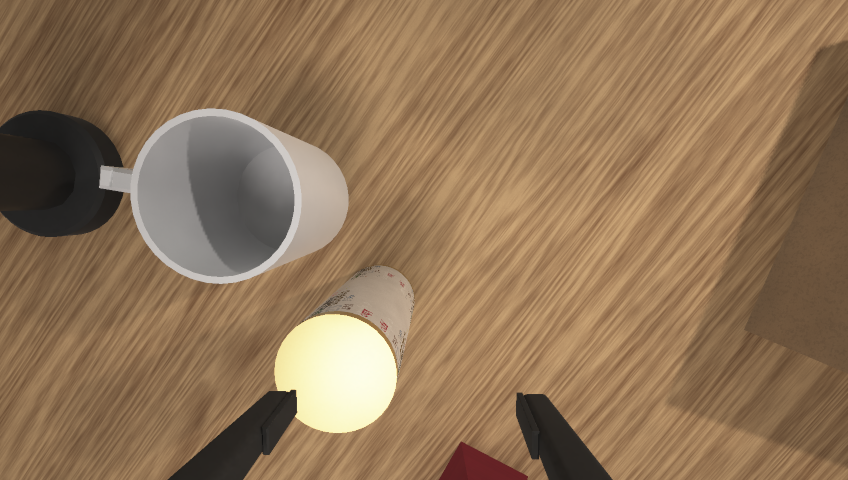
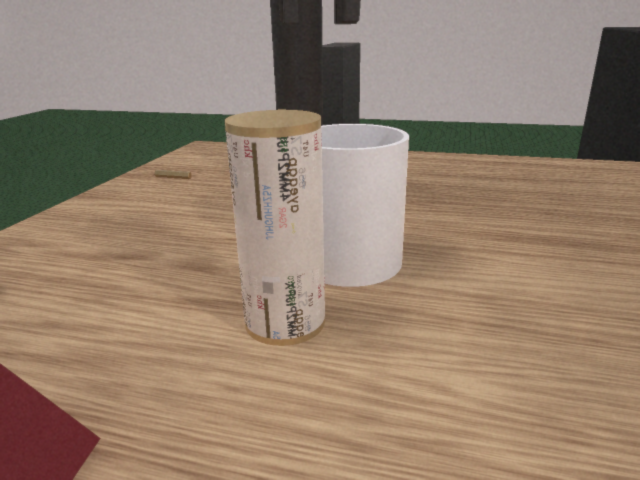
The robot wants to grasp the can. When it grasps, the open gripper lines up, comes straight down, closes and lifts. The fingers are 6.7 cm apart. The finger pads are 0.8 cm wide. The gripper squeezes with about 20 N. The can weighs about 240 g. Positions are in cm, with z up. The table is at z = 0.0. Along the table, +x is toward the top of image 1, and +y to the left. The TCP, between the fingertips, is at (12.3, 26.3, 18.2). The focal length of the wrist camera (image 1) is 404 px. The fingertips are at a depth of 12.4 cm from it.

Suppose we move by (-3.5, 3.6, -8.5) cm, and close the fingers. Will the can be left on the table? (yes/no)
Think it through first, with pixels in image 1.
Open fingertips: (287, 383) and (414, 385)
Their height above the table: 9.7 cm
Way in: clear.
The fingers overlap it by 3.7 cm from their tips.
They meet a corner or a slope.
That's too steep for friction to hold.
Answer: yes

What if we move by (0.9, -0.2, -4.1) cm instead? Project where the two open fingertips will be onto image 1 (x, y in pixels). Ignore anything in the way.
(335, 330) and (500, 331)

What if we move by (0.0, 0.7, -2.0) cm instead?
(297, 373) and (485, 374)
